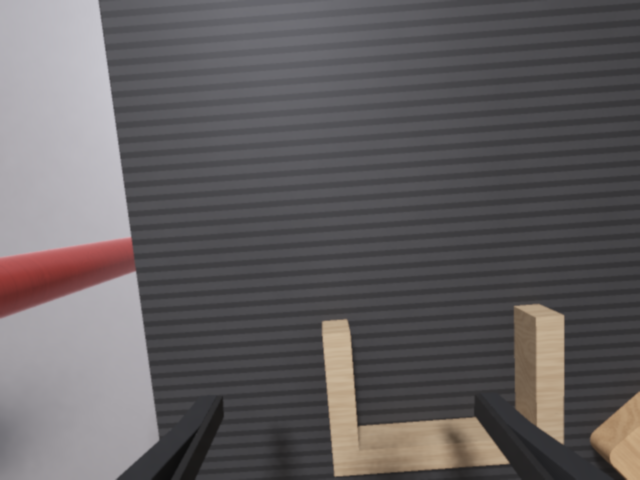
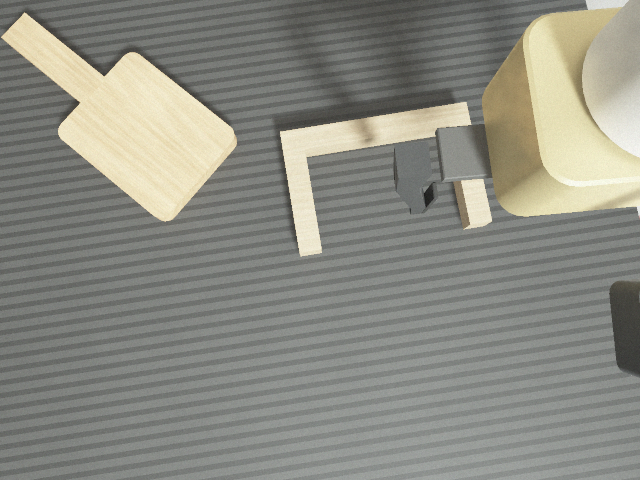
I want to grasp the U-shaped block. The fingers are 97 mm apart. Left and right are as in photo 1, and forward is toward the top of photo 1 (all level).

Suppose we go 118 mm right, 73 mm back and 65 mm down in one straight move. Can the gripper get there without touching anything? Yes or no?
No
